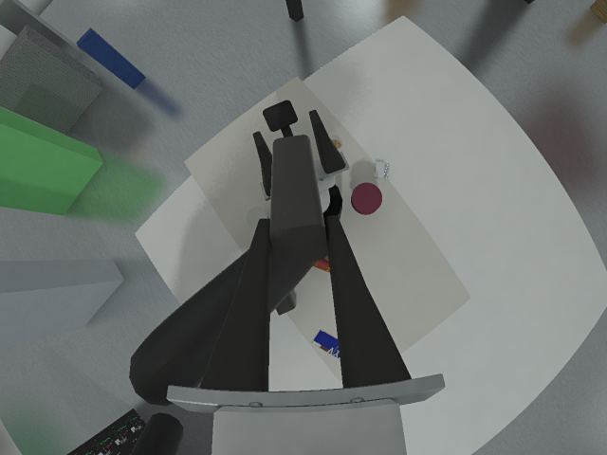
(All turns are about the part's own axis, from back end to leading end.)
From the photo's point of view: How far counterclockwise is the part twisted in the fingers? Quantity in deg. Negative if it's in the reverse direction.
+6.0
